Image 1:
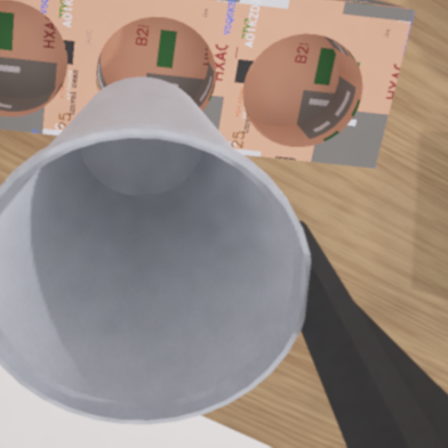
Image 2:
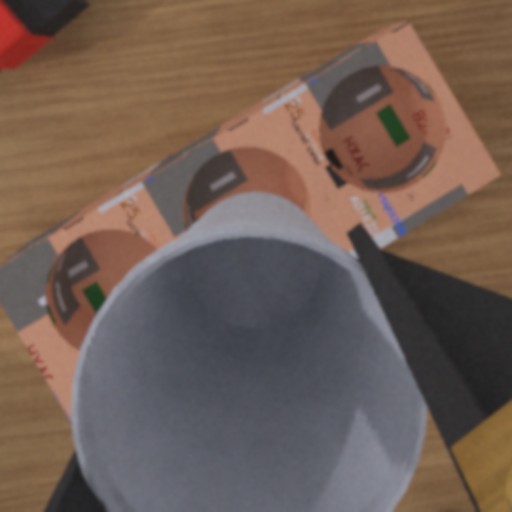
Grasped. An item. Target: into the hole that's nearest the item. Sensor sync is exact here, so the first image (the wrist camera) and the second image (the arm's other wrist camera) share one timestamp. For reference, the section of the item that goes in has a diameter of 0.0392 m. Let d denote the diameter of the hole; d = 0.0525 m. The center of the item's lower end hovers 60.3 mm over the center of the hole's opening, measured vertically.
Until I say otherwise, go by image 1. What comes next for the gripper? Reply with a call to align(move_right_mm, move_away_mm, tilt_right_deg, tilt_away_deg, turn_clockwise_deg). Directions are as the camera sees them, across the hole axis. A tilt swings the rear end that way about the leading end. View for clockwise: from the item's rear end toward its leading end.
align(6.1, -0.7, 0, 0, 0)
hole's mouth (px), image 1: [156, 76]
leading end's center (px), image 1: [141, 139]
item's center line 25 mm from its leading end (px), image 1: [140, 183]
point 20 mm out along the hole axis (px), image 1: [157, 91]
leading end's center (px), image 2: [255, 260]
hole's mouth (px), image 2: [247, 211]
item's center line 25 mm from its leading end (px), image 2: [253, 304]
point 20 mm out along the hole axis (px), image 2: [245, 227]
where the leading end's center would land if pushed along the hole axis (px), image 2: [257, 200]
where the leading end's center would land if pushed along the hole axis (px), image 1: [141, 78]
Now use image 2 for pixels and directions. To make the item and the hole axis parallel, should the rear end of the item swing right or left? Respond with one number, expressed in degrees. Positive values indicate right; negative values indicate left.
0
